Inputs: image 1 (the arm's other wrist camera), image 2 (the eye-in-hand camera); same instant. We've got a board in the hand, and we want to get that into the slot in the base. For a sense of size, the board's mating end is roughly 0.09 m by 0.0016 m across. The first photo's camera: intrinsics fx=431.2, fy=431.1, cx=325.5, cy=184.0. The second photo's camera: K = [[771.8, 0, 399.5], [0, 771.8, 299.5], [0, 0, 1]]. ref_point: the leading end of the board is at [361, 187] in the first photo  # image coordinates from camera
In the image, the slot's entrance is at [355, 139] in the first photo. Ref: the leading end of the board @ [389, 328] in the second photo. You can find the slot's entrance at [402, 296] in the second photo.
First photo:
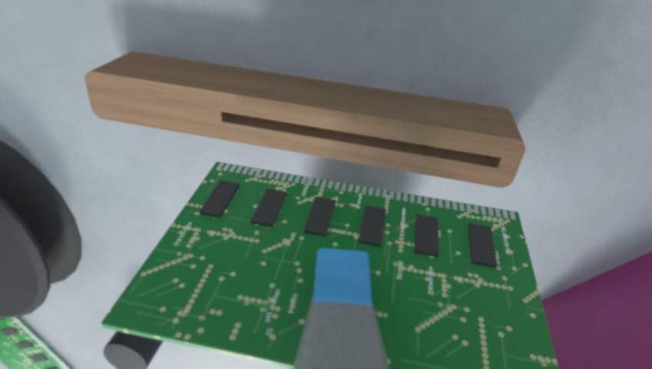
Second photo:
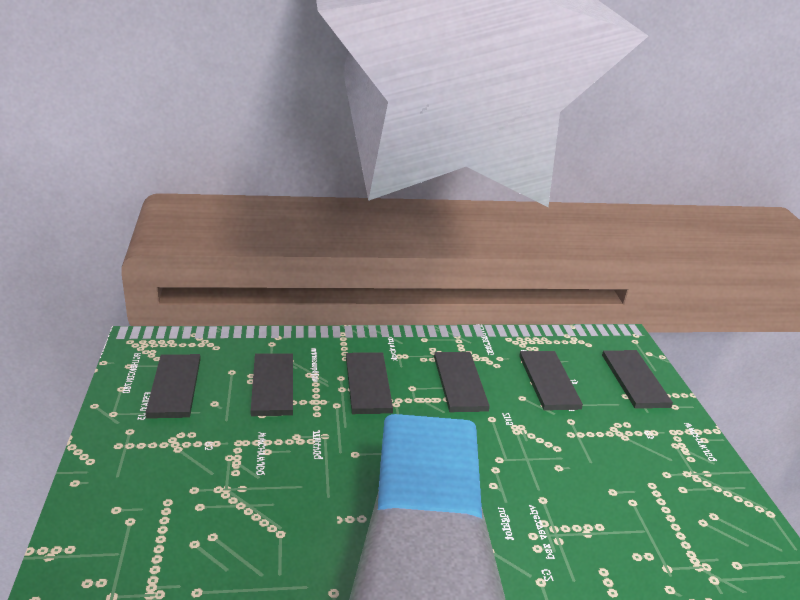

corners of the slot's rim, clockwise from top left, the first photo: [222, 112], [500, 157], [496, 167], [222, 121]
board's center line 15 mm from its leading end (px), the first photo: [354, 220]
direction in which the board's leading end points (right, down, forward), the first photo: [0.19, -0.59, 0.79]
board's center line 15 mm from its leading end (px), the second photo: [399, 380]
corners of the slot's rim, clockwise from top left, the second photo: [159, 287], [625, 289], [621, 304], [160, 304]
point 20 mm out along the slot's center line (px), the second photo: [416, 360]
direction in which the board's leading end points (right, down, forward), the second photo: [-0.12, -0.50, 0.86]
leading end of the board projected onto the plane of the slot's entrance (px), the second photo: [378, 270]
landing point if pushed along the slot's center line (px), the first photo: [368, 157]
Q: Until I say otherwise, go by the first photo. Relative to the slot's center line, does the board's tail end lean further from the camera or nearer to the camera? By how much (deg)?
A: 4 deg further
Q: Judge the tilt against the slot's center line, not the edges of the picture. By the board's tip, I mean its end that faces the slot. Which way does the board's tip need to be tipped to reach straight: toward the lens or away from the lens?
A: Away from the lens, by 4°.
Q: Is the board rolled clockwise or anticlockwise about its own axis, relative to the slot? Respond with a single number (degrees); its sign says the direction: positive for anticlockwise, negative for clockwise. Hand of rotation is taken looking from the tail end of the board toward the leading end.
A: 0
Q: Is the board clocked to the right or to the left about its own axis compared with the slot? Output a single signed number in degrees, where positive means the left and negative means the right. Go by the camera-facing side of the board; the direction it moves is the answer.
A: 0
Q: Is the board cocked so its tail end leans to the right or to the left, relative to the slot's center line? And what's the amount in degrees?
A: 1 deg right
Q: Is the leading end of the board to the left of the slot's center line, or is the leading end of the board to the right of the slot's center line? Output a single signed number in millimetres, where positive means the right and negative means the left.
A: 5.8
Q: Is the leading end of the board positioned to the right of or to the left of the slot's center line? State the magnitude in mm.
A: 5.8 mm right
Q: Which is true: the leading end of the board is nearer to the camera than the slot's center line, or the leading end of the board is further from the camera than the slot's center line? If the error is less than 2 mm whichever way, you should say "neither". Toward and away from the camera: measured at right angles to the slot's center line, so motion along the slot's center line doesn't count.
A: further
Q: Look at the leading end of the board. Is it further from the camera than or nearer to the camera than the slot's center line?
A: further
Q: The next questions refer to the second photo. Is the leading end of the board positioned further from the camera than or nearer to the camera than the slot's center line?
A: nearer
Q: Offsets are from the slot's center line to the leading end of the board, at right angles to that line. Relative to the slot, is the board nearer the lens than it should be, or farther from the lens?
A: Nearer
